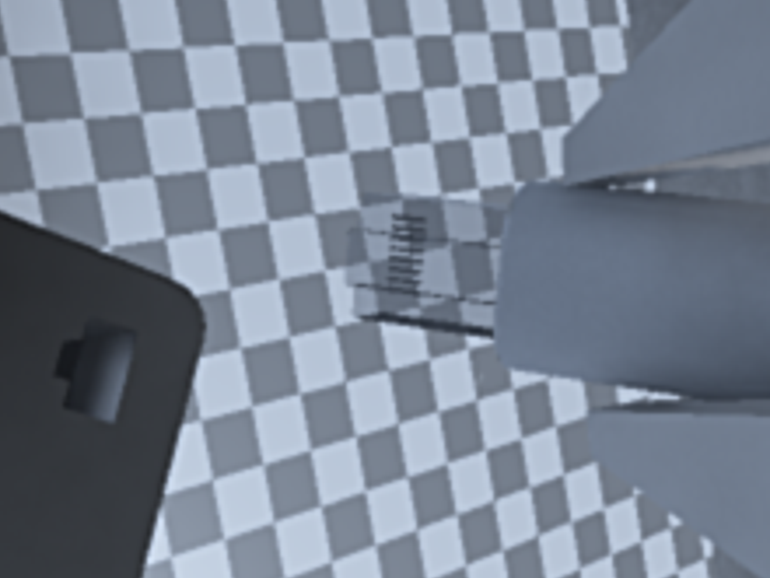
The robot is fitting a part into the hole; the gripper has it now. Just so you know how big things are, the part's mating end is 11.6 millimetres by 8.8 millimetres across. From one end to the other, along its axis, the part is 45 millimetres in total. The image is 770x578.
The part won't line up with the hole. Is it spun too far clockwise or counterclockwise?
It's spun 23° too far counterclockwise.

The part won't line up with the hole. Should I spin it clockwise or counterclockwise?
Spin it 23° clockwise.

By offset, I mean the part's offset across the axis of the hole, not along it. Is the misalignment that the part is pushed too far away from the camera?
Yes

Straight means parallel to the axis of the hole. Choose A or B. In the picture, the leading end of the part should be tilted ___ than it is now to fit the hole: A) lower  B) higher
A

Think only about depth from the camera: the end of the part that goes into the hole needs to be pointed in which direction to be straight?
Away from the camera

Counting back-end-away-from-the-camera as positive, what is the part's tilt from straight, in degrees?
27 degrees

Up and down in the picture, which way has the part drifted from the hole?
Up
